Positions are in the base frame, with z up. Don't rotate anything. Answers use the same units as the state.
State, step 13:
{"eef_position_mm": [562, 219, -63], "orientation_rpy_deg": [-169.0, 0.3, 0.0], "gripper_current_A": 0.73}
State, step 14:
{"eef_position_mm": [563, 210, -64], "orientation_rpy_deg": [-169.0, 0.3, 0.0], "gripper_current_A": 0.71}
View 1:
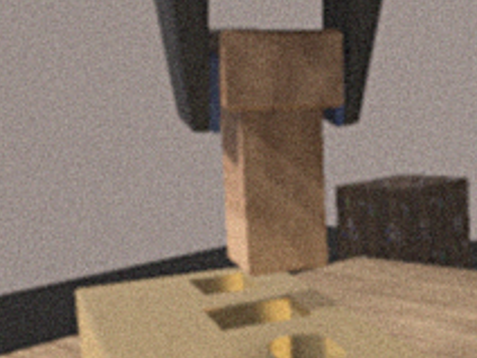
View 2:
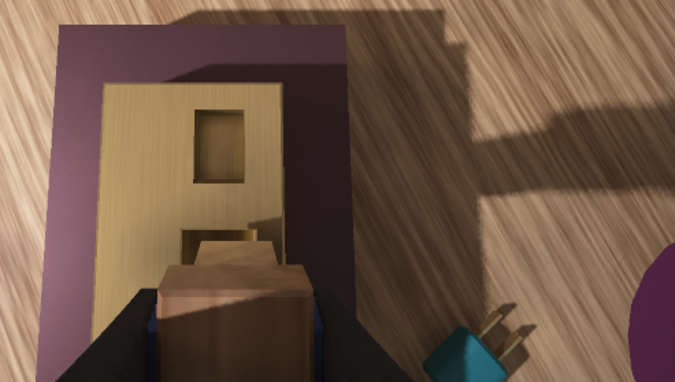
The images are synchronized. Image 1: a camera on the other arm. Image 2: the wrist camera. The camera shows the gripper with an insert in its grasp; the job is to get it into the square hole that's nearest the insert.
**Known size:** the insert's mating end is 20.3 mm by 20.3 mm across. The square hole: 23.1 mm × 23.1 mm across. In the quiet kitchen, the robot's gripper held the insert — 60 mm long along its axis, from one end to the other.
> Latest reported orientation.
[-169.0, 0.3, 0.0]
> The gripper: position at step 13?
[562, 219, -63]
